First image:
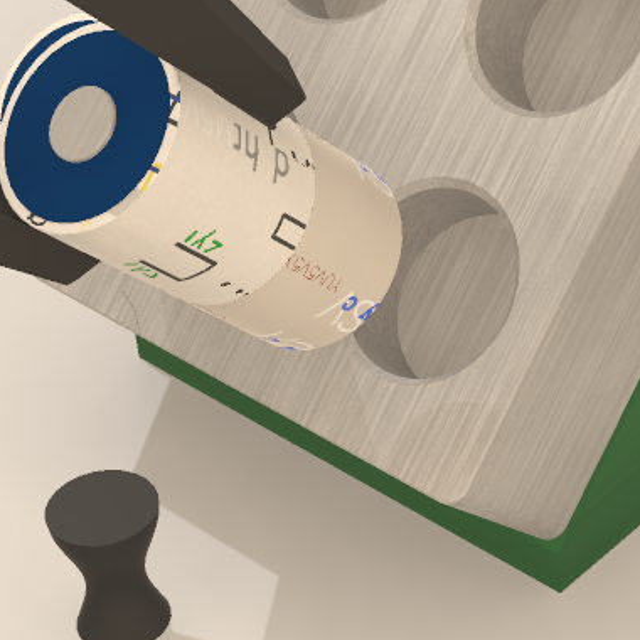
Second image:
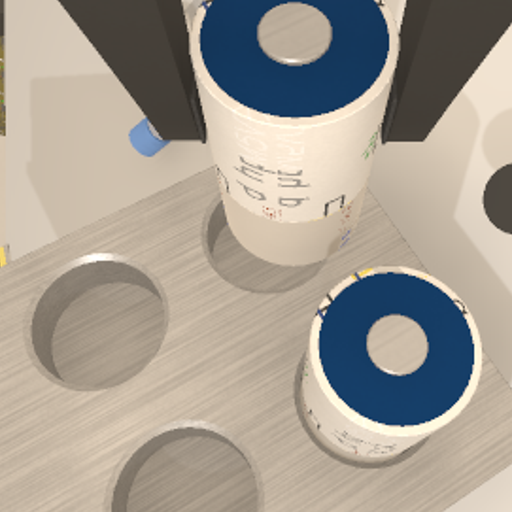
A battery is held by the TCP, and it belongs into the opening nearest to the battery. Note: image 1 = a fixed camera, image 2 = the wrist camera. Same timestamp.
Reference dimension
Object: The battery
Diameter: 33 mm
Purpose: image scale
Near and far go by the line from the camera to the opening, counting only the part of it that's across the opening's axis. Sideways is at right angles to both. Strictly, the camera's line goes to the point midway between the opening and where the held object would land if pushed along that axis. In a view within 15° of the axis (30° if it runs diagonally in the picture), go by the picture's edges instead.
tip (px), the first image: x=317, y=254
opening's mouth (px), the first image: x=425, y=280
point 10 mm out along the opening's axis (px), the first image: x=394, y=264
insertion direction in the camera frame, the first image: [0.46, 0.25, 0.85]
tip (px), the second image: x=292, y=202
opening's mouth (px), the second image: x=267, y=231
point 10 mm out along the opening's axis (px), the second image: x=267, y=214
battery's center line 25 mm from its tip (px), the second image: x=293, y=151
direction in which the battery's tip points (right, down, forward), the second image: [-0.02, 0.39, 0.92]
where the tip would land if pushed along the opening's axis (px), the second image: x=290, y=240
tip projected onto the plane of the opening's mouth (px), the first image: x=390, y=289
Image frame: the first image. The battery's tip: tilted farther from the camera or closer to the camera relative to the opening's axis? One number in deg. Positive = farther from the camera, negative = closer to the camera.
-1
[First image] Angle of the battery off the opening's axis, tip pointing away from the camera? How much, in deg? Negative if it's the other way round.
-1
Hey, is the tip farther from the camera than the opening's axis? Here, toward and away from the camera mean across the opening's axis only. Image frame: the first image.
yes
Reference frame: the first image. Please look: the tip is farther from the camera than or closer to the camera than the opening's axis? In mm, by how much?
5.7 mm farther
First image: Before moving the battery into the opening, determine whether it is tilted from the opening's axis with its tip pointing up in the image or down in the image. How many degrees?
2° down
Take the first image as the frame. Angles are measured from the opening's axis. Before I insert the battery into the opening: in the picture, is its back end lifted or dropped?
Lifted
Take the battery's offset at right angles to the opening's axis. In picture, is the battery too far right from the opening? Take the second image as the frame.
Yes
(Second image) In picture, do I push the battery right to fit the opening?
No
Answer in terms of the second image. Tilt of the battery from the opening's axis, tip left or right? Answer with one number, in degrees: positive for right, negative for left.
1
